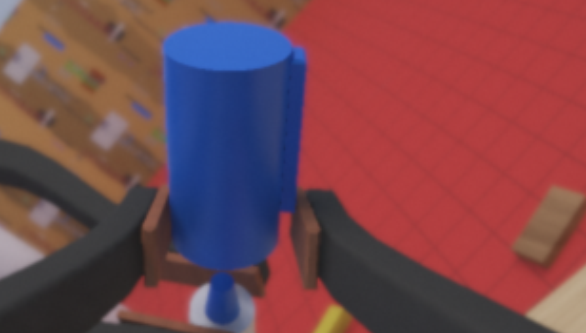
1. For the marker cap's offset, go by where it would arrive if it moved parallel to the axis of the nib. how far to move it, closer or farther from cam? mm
closer, 4 mm
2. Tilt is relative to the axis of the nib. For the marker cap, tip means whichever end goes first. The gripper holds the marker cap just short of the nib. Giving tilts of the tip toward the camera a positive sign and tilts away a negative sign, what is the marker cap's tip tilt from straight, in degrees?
+16°
